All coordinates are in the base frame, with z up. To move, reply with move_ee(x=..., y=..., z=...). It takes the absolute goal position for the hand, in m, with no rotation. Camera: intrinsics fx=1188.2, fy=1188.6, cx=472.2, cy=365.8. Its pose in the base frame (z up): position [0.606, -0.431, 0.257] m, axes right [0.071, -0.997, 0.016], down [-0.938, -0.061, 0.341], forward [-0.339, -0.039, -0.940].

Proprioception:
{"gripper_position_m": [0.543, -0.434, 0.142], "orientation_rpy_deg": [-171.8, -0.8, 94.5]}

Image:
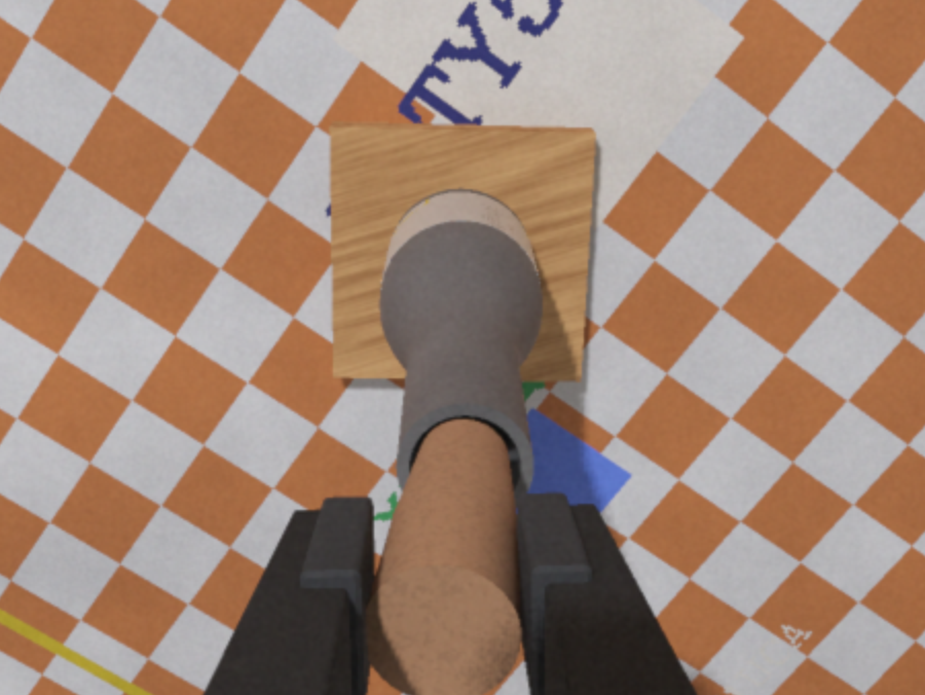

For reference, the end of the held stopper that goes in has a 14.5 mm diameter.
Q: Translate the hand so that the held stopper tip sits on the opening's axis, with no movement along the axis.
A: move_ee(x=0.540, y=-0.434, z=0.142)
